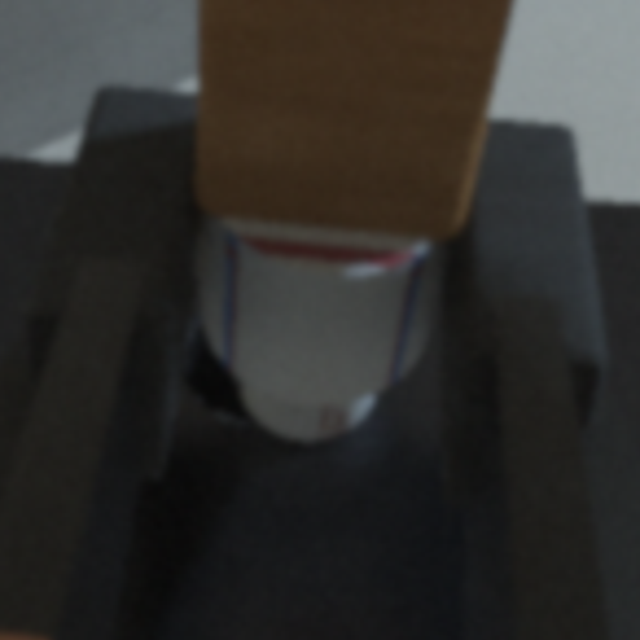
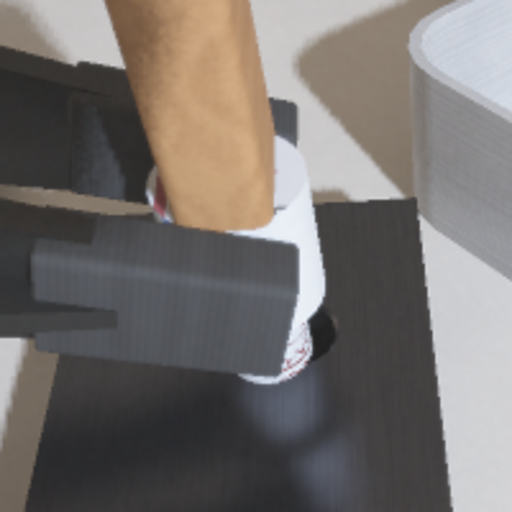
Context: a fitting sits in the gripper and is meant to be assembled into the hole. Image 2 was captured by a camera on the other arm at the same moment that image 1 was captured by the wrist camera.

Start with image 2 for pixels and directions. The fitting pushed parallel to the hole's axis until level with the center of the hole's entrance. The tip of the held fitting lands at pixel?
(271, 355)
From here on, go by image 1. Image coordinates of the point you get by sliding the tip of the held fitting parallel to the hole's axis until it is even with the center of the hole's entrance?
(307, 385)
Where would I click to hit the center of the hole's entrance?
(258, 355)
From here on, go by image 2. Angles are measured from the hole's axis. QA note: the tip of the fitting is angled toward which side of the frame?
Right
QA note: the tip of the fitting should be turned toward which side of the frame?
Left
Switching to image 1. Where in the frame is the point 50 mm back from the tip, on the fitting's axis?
(348, 42)
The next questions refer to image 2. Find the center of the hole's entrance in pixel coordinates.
(290, 331)
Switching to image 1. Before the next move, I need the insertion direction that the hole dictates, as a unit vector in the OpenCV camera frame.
[-0.01, 0.63, 0.78]
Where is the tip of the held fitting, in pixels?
(307, 383)
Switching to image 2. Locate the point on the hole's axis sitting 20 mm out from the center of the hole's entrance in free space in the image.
(273, 236)
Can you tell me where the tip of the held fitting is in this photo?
(270, 353)
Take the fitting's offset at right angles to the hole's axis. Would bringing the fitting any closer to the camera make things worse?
Yes
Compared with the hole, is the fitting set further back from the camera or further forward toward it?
Further forward
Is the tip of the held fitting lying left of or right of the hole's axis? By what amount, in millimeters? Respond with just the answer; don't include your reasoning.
Left, 4 mm
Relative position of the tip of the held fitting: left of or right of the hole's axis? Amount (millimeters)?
Left, 4 mm
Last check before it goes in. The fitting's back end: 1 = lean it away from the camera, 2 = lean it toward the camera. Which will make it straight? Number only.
1
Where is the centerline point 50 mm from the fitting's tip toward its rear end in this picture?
(202, 78)
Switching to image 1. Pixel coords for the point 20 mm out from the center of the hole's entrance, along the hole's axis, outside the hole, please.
(256, 237)
